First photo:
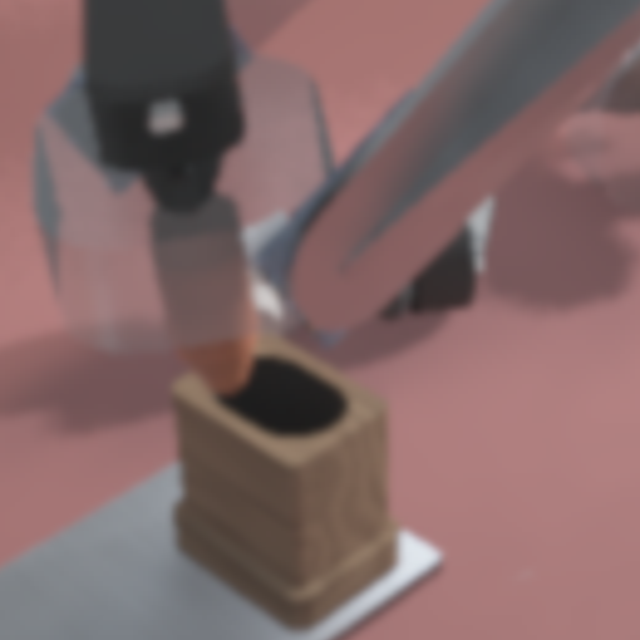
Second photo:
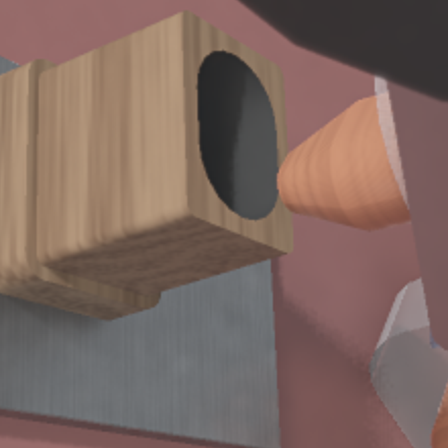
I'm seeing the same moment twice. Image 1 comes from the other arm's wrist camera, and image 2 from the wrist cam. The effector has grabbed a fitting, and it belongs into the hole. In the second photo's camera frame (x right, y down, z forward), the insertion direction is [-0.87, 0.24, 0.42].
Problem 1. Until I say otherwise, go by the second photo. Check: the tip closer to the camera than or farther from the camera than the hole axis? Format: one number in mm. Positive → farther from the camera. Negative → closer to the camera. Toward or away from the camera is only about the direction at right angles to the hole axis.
+2.1
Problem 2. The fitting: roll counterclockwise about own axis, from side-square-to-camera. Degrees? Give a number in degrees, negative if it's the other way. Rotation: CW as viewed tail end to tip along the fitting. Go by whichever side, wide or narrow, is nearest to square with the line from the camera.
+27
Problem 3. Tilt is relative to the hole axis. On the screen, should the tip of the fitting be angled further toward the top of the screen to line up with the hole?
No
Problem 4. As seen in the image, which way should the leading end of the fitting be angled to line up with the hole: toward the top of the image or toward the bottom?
bottom
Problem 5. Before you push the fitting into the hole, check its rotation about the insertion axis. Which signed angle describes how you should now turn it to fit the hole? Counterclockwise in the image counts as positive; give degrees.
+37°
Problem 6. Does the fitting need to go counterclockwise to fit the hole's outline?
Yes
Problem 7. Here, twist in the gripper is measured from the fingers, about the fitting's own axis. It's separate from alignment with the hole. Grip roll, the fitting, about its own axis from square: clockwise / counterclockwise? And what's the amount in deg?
Clockwise, 31°
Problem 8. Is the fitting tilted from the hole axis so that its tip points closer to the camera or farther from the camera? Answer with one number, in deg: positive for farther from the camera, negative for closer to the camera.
-5
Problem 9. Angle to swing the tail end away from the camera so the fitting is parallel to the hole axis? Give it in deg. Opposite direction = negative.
-5
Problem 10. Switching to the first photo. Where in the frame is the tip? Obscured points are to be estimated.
[223, 373]
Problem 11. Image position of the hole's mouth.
[279, 395]
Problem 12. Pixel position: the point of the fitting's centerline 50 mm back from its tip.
[174, 120]
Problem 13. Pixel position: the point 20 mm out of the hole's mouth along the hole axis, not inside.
[274, 297]
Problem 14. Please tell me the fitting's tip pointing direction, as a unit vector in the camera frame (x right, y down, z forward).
[0.11, 0.79, 0.60]
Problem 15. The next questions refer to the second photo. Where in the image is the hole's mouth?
[239, 134]
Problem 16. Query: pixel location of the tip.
[294, 182]
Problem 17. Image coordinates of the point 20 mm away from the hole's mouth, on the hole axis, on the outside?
[355, 92]
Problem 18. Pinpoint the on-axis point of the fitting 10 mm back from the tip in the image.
[355, 167]
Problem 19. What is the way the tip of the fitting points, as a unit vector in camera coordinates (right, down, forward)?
[-0.92, 0.19, 0.34]
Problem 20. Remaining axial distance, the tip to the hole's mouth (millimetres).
4.5 mm
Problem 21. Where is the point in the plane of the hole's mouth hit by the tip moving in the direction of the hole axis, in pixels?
[269, 190]
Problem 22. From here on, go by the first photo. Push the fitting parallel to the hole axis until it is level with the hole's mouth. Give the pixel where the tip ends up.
[224, 395]
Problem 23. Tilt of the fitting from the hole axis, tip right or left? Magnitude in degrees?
Right, 6°
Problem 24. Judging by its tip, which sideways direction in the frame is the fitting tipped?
Right
